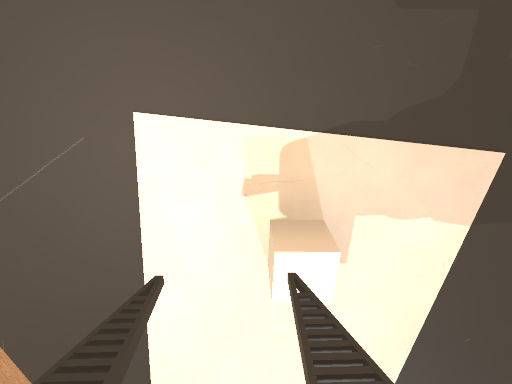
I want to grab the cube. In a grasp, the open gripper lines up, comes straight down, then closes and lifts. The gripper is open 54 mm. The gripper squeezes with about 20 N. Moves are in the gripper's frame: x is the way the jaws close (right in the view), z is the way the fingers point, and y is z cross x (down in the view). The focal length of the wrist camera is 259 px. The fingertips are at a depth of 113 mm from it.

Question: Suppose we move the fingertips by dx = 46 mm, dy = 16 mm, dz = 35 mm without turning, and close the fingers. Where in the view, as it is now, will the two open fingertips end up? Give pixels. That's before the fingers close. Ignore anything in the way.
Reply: (264, 258) and (356, 256)

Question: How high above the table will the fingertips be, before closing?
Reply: 42 mm

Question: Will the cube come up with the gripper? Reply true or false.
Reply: false

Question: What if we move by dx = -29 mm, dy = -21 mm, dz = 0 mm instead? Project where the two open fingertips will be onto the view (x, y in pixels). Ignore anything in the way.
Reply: (85, 240) and (218, 237)
